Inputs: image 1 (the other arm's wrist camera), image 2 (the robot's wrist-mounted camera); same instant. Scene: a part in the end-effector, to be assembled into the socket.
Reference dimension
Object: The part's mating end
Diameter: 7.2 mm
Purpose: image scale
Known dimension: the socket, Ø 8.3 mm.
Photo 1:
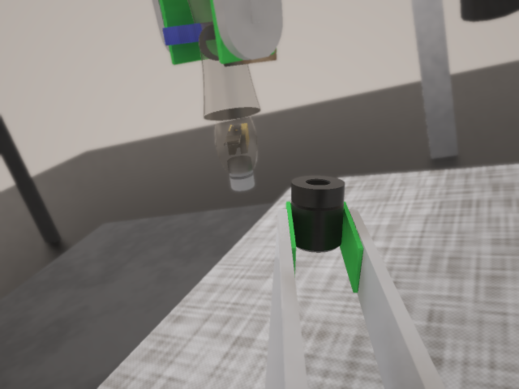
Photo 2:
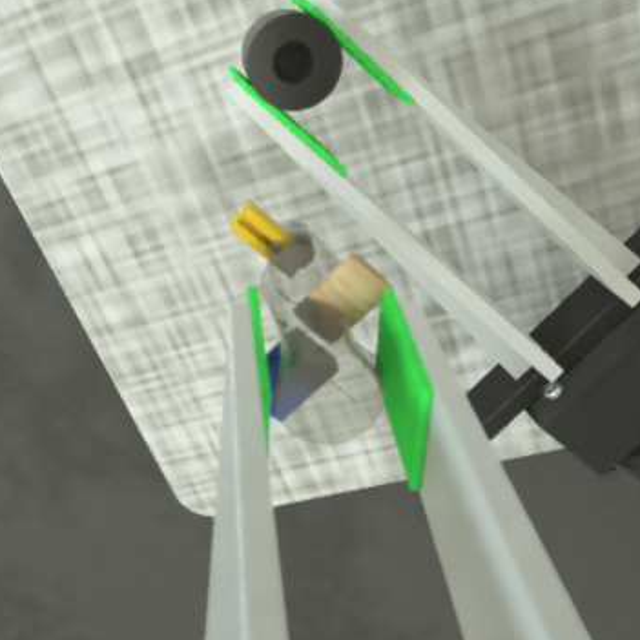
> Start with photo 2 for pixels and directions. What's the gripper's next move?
Swing the part's back end 9° up in the image, pivoting on its tip. Move the part 35 mm up in the image. Then push it straight in.
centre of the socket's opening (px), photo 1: (318, 182)
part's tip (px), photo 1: (243, 186)
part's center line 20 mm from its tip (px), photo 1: (233, 122)
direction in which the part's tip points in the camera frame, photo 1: [0.12, 0.92, 0.38]
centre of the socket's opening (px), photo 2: (294, 62)
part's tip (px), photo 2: (292, 235)
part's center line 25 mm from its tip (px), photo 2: (305, 291)
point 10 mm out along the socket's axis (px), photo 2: (300, 67)
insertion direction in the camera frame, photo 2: [-0.01, -0.31, 0.95]
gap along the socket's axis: 5 mm
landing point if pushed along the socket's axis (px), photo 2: (290, 229)
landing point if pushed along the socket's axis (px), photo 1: (243, 201)
